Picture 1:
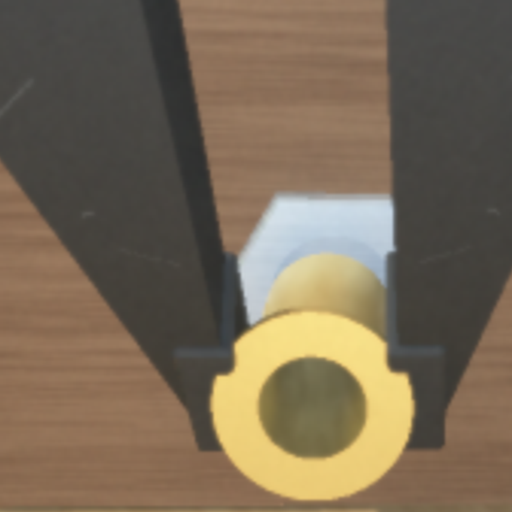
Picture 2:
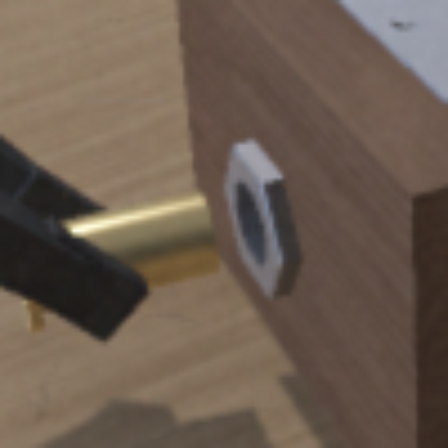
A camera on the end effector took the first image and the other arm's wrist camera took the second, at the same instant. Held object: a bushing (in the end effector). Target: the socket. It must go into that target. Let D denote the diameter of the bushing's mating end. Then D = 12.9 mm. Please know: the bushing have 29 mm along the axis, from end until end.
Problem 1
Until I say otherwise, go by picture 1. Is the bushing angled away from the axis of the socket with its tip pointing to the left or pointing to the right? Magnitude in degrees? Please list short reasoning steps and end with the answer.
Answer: Tip at (328, 314)
20 mm back along its center line: (318, 375)
If it were straight, that would be at (338, 370)
The difference has a component of 20.2 px to the left
At about 10.92 px/mm, that's 20.2 / 10.92 = 1.8 mm
Its rear end leans asin(1.8 / 20) = 5° that way, so its tip points to the right
So: 5° right
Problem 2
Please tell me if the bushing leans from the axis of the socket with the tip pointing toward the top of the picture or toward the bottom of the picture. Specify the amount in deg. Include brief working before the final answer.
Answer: Tip at (328, 314)
20 mm back along its center line: (318, 375)
If it were straight, that would be at (338, 370)
The difference has a component of 4.8 px toward the bottom of the picture
At about 10.41 px/mm, that's 4.8 / 10.41 = 0.5 mm
Its rear end leans asin(0.5 / 20) = 1° that way, so its tip points toward the top of the picture
So: 1° up
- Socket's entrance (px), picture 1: (334, 298)
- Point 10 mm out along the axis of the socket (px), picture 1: (338, 322)
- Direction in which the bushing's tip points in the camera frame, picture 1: [-0.01, -0.39, 0.92]
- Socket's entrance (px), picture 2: (250, 223)
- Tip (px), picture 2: (207, 231)
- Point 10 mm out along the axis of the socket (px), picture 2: (188, 240)
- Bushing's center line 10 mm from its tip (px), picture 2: (143, 246)
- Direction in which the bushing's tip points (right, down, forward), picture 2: [0.96, -0.22, 0.17]
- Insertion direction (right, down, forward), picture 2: [0.93, -0.24, 0.26]
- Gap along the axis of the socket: 6.6 mm
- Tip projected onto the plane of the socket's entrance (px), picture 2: (248, 220)
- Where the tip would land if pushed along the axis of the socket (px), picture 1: (325, 298)
